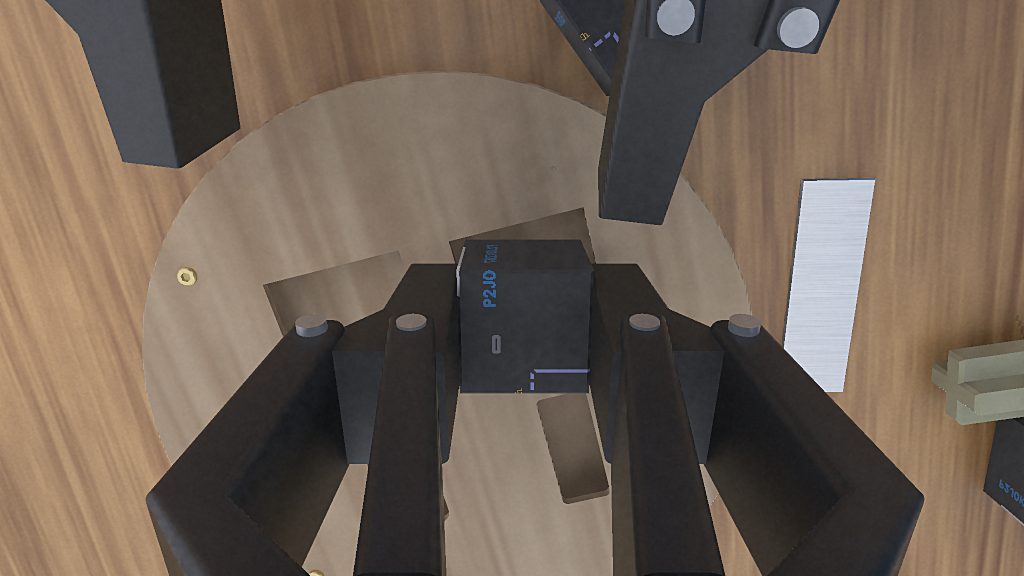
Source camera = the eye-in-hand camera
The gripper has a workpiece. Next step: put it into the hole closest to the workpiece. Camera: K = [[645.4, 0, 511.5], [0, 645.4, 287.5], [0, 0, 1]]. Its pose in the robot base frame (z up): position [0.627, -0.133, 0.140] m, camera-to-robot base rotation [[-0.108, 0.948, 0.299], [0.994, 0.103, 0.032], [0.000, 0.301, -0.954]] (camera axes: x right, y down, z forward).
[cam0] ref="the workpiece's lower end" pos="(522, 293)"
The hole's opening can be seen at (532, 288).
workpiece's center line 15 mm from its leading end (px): (523, 316)
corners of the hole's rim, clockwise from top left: (448, 241), (583, 207), (612, 333), (484, 364)
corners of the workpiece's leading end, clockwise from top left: (468, 241), (577, 241), (574, 342), (470, 342)
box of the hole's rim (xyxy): [448, 207, 612, 364]
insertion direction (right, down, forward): [0.00, -0.30, 0.95]
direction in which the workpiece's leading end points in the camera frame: [0.00, -0.30, 0.95]
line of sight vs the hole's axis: 18°
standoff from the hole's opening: 1.1 mm
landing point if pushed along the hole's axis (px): (522, 291)
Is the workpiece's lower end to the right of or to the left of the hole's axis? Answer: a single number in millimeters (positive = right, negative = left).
-2.2
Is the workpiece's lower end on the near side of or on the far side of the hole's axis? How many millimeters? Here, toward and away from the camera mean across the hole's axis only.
far side, 0.6 mm
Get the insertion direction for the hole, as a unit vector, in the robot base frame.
[0.00, 0.00, -1.00]
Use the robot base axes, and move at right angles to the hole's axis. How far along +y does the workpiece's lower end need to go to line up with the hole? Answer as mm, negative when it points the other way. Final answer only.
2.1
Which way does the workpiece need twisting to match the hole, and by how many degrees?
Counterclockwise, 14°
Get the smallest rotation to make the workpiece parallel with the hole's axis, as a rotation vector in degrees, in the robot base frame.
[0, 0, 0]
